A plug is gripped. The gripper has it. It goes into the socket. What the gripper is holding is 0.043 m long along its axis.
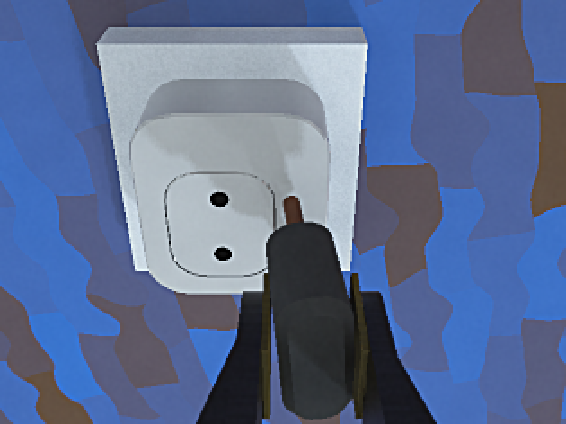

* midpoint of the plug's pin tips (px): (293, 229)
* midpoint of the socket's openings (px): (221, 227)
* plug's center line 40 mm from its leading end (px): (315, 356)
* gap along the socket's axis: 2.3 mm
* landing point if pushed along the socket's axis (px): (293, 224)

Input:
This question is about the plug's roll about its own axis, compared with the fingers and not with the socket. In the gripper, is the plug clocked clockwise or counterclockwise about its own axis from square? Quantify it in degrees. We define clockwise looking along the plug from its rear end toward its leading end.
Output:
counterclockwise, 4°

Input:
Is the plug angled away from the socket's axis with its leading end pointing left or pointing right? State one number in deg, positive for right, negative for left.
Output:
-6

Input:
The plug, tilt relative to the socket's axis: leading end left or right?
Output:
left

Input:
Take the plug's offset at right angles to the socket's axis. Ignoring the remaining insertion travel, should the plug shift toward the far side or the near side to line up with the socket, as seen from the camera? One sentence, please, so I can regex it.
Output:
It should shift toward the far side.

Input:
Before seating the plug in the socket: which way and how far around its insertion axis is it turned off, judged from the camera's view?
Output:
counterclockwise 4°

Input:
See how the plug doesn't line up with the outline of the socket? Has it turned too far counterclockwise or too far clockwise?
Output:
counterclockwise

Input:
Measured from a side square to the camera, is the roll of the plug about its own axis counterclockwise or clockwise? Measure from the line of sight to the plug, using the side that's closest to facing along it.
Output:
clockwise
